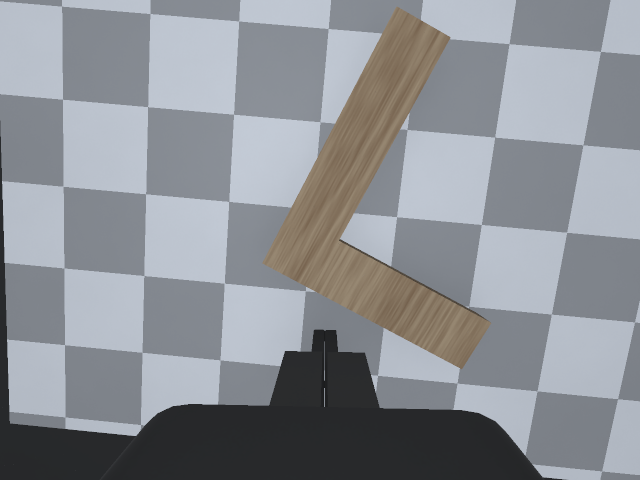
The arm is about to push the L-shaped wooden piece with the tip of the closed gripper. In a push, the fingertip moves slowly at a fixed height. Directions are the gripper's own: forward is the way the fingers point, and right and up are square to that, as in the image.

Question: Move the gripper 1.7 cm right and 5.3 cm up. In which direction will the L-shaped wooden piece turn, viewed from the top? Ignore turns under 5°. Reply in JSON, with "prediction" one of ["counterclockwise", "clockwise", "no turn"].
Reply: {"prediction": "no turn"}
